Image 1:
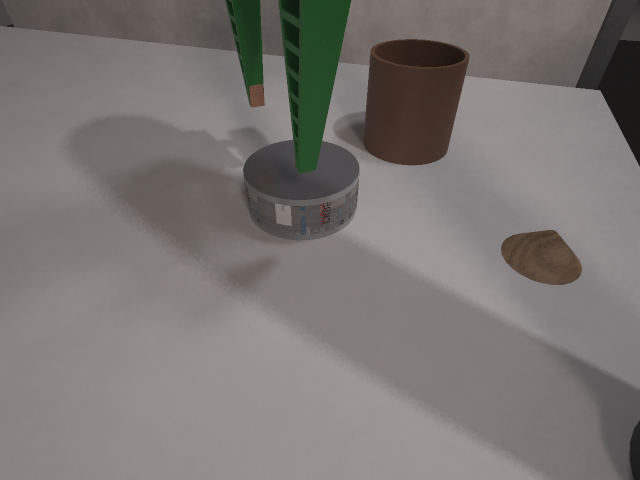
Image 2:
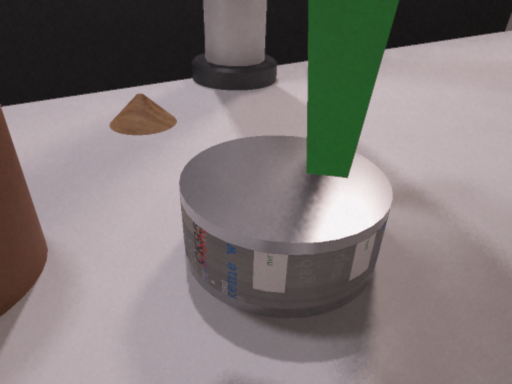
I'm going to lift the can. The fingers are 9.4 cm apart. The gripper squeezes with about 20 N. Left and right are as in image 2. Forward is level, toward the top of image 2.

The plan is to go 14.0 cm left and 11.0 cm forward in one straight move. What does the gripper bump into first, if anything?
Nothing
